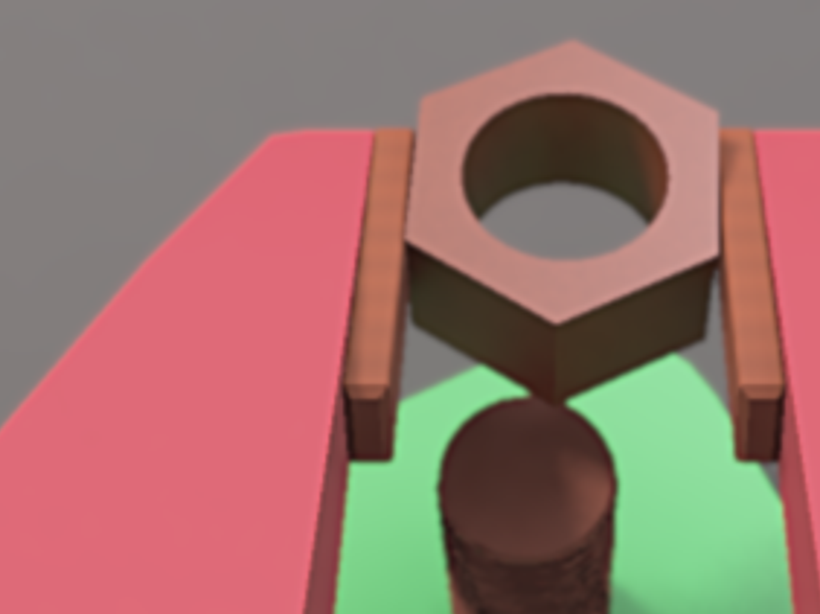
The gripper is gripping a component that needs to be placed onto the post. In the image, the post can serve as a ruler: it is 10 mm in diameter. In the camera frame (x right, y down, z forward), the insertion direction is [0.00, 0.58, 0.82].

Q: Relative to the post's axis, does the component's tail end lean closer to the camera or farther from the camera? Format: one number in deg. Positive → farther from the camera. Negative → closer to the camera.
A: 5
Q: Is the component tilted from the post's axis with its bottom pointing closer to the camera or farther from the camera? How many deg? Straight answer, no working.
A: Closer, 5 degrees
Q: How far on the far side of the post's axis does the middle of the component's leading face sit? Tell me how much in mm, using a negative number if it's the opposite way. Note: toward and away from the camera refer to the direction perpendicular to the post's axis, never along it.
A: 11
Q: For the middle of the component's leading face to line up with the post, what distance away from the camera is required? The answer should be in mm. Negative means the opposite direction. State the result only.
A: -11
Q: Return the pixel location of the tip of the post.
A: (526, 474)
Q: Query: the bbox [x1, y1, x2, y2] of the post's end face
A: [437, 393, 616, 560]
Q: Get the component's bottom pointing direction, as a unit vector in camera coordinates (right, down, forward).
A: [-0.02, 0.64, 0.77]
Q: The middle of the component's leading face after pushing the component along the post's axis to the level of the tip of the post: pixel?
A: (562, 285)
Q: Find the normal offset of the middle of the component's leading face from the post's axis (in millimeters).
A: 12 mm
